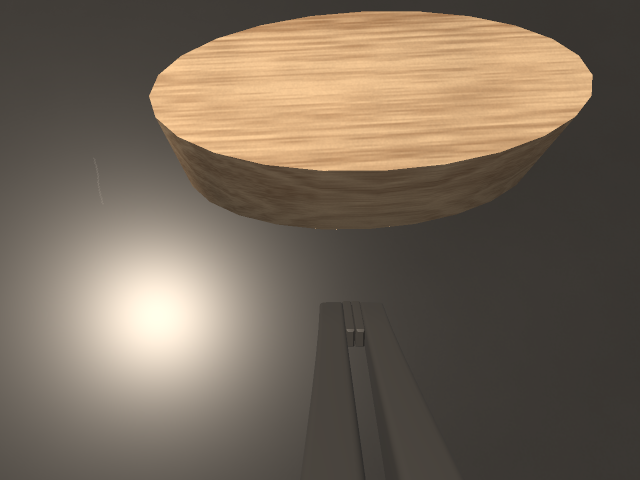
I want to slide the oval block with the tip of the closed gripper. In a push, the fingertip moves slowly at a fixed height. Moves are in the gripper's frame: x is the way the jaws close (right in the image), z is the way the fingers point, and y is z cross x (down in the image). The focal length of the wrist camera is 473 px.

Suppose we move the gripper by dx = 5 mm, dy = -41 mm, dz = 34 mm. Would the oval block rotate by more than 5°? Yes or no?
No
